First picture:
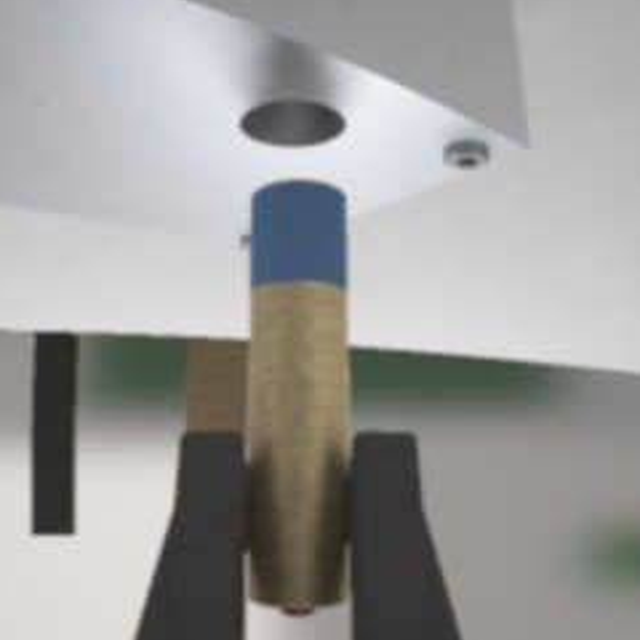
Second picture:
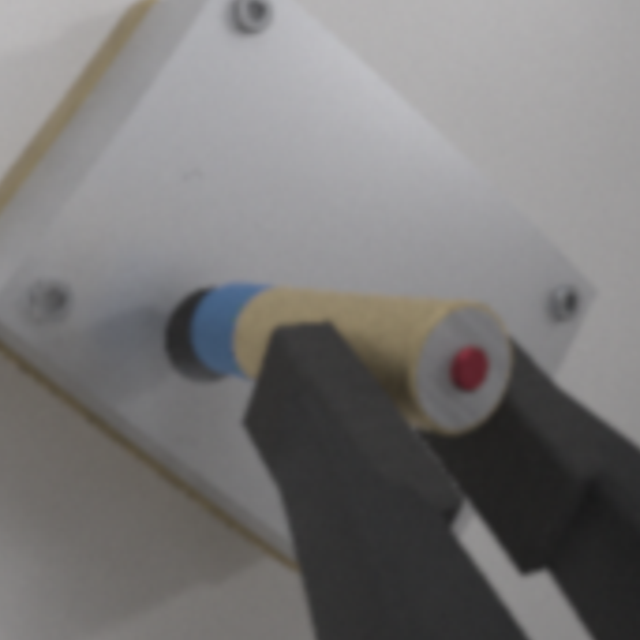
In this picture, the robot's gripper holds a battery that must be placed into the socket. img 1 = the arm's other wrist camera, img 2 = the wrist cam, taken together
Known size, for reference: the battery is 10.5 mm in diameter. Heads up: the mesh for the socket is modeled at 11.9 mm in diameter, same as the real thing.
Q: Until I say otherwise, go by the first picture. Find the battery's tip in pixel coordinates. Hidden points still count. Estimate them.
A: [298, 195]
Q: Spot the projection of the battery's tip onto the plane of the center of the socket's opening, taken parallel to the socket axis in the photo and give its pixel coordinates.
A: [298, 131]
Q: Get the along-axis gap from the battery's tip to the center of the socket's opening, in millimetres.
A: 8.0
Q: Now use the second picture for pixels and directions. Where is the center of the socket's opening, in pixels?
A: [208, 335]
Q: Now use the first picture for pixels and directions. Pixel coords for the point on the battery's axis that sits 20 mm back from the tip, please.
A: [298, 373]
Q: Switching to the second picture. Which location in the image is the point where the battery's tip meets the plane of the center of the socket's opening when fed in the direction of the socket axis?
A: [204, 322]
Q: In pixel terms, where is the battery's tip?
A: [232, 327]
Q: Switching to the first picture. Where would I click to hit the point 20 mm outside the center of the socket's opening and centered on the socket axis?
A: [292, 295]
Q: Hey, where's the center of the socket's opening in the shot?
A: [292, 125]
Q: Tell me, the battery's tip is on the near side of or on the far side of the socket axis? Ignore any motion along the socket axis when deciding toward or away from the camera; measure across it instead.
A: Far side
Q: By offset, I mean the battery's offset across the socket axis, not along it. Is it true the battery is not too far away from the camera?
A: No
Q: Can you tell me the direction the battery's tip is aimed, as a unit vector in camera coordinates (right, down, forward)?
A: [0.00, -1.00, 0.01]
